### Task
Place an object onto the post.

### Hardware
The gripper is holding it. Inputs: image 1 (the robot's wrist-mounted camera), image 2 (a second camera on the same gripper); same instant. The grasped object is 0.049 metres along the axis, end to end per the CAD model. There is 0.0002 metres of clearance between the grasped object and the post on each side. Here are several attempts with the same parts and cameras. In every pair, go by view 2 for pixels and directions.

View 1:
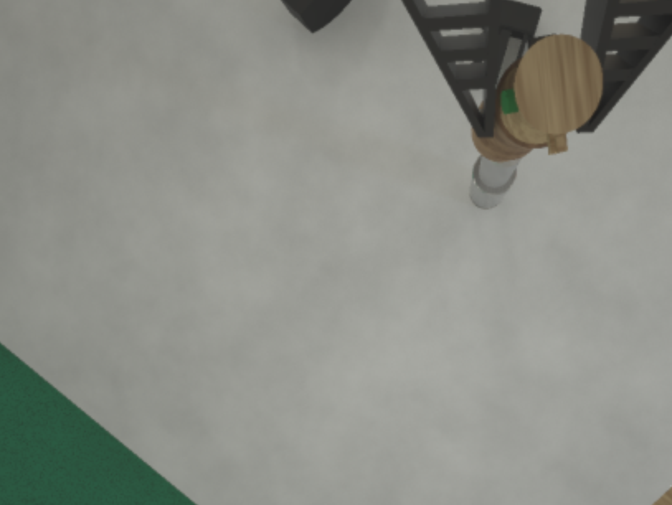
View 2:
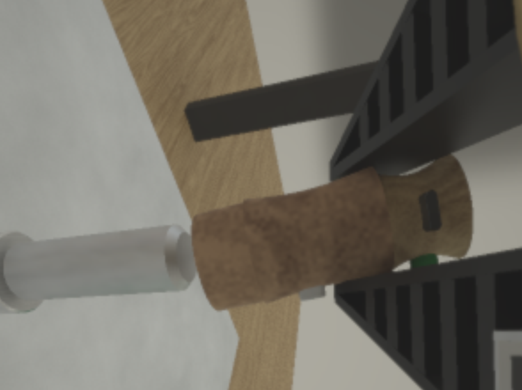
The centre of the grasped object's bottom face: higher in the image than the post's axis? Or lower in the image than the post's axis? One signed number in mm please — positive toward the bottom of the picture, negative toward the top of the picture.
+1.8
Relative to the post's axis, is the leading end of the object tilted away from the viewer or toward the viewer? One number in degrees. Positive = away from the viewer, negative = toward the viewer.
-8
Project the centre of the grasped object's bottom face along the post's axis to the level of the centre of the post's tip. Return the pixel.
[181, 265]

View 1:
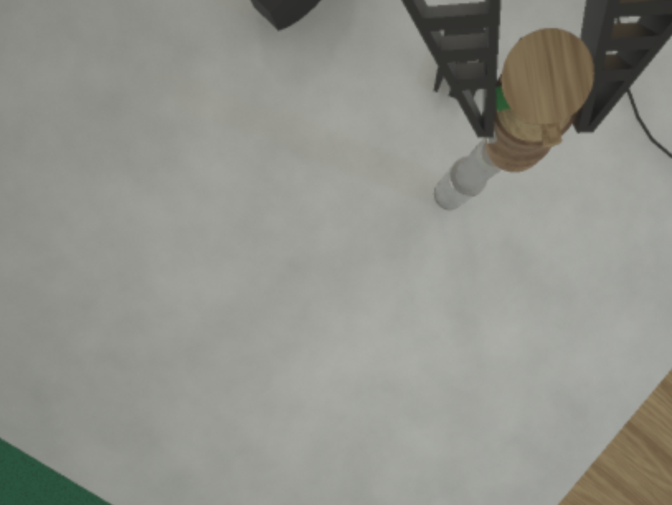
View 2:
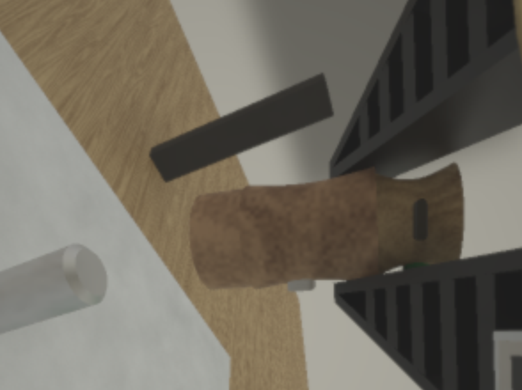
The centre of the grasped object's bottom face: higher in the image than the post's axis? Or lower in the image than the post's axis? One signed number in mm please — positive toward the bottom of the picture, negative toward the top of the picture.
+2.1
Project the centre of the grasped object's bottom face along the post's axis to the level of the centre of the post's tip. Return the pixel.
[102, 278]

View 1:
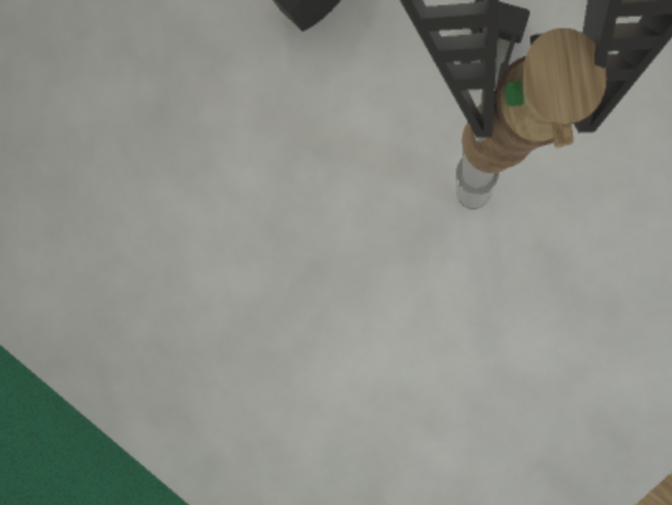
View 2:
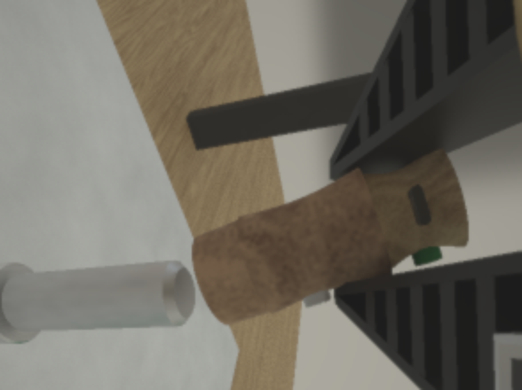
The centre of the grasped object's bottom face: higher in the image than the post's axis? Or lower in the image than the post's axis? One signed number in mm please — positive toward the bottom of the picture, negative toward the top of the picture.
-2.3
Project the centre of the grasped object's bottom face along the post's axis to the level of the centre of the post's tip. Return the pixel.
[186, 282]

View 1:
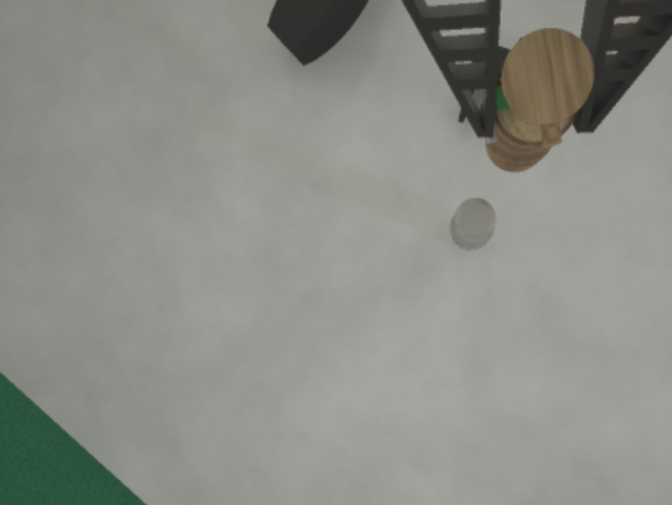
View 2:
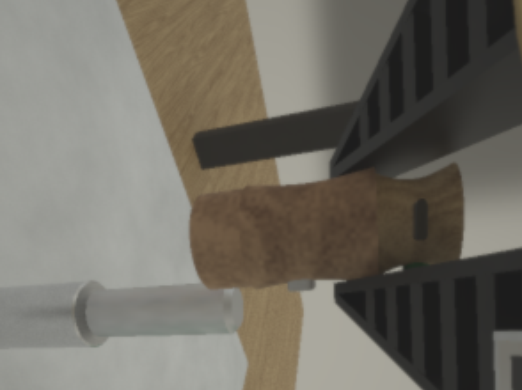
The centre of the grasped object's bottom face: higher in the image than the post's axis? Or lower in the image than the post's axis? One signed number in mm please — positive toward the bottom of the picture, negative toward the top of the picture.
-16.6
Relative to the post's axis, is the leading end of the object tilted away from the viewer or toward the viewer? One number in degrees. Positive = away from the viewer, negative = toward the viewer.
0
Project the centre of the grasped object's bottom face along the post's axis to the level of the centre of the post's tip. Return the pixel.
[201, 243]

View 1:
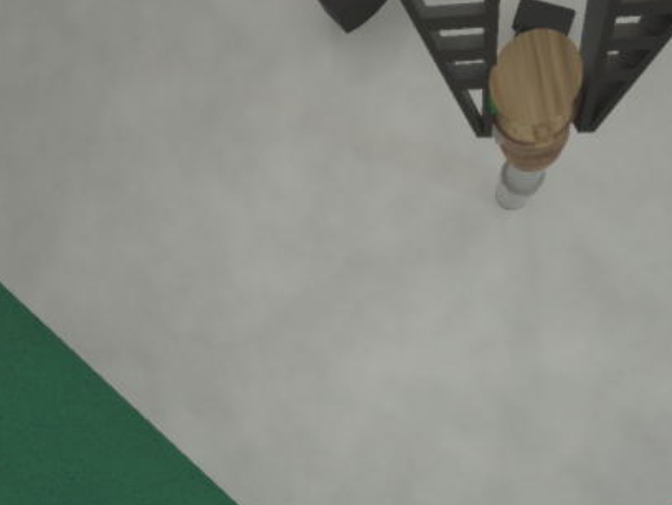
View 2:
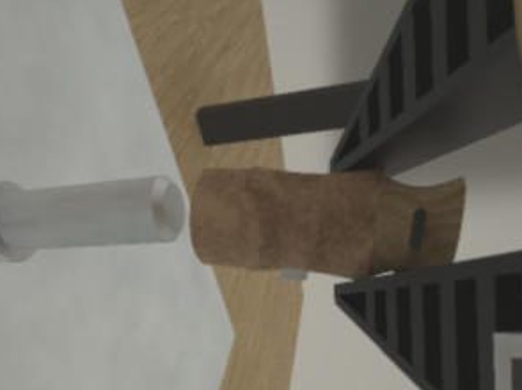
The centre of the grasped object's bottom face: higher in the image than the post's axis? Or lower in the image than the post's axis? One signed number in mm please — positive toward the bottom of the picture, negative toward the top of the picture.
+2.6
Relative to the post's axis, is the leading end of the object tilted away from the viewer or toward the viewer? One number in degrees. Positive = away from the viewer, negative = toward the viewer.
+2
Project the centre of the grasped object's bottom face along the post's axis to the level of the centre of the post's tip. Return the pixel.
[174, 220]

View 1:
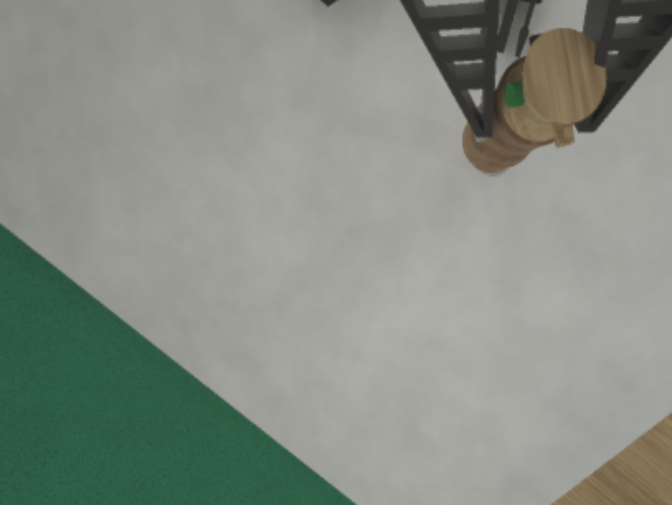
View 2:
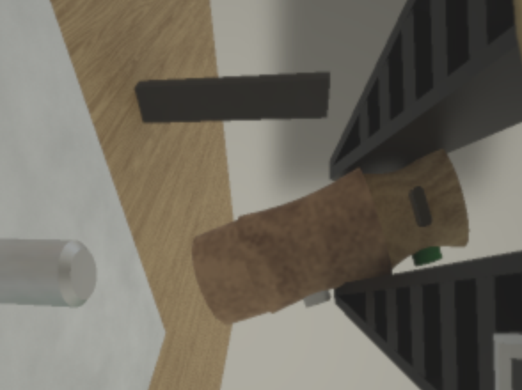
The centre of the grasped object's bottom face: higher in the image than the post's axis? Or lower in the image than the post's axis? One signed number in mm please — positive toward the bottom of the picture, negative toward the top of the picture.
+0.3
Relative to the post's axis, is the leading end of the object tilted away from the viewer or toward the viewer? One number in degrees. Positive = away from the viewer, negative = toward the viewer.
+8
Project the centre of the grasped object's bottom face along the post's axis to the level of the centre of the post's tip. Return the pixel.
[93, 276]
